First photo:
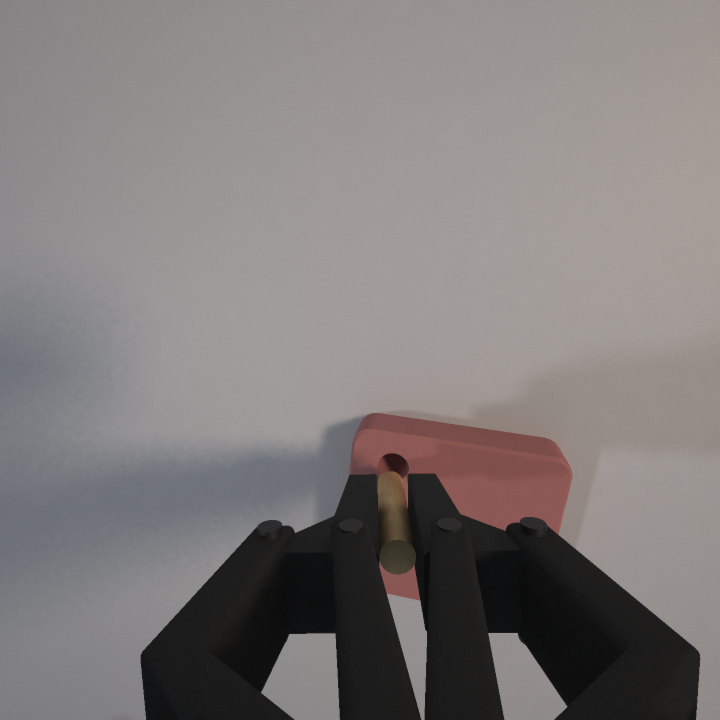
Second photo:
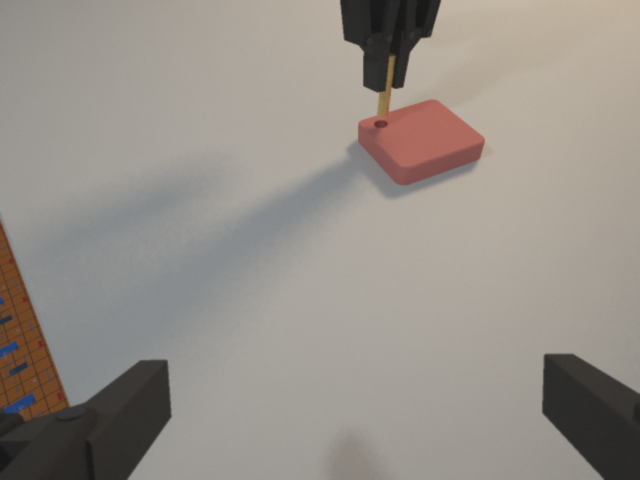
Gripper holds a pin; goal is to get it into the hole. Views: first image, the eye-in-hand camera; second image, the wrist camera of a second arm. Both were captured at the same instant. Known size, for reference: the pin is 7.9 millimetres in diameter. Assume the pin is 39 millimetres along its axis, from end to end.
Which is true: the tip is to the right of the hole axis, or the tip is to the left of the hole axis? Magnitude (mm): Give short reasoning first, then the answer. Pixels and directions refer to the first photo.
Tip at (390, 483), hole at (392, 467)
Gap along the axis ≈ 7.9 mm
Pushed straight in, it lands at (393, 470)
Its miss has a component of 0.9 px to the right
Scale that way ≈ 3.14 px/mm
Offset = 0.9 / 3.14 = 0.3 mm
Answer: right, 0.3 mm
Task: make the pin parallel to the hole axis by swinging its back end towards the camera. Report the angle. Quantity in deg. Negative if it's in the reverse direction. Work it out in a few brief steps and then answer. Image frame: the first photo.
Tip at (390, 483)
30 mm back along its center line: (395, 534)
If it were straight, that would be at (376, 550)
The difference has a component of 17.7 px nearer to the camera
At about 3.57 px/mm, that's 17.7 / 3.57 = 5.0 mm
Its back end leans asin(5.0 / 30) = 10° that way, so its tip points further from the camera
Answer: -10
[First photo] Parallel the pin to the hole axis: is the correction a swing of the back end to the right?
no
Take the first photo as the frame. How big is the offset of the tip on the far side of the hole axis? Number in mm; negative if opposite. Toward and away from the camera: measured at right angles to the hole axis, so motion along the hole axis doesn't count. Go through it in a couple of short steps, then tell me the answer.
The first photo: tip at (390, 483), hole at (392, 467)
The second photo: tip at (382, 114), hole at (380, 124)
Let g be the gap along the axis, d the offset away from the first photo's camera, and s the offset to the right in the first photo
s ≈ 0.3 mm
In the first photo it looks 4.9 mm out along the axis: 0.49 g + 0.87 d = 4.9
In the second photo it looks 6.1 mm out along the axis: 0.84 g - 0.48 d + 0.26 s = 6.1
Solving: g = 7.9 mm, d = 1.2 mm
Answer: 1.2
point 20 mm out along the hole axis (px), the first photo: (385, 502)
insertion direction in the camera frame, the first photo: [0.18, -0.25, 0.95]
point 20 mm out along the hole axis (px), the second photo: (382, 98)
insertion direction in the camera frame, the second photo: [0.03, 0.68, 0.74]
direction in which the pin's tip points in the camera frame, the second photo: [-0.02, 0.81, 0.59]
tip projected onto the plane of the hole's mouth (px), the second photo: (381, 124)
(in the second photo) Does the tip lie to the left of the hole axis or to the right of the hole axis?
right
